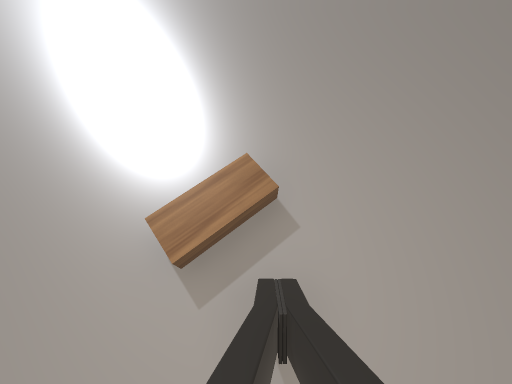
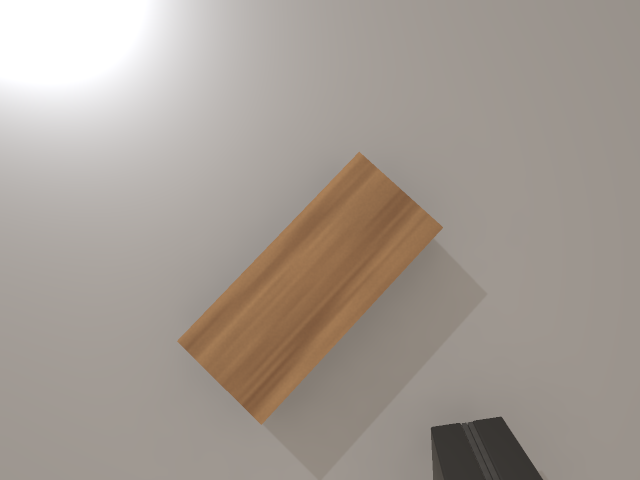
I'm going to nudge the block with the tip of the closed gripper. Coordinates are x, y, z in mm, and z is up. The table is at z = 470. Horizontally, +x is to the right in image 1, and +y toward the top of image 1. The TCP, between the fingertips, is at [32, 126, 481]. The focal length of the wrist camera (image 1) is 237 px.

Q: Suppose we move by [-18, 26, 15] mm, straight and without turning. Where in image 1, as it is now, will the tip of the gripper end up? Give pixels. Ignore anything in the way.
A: [245, 246]

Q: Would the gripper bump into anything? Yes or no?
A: No

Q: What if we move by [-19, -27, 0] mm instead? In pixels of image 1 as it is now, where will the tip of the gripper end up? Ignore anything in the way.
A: [242, 354]

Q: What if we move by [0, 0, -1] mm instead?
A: [276, 298]
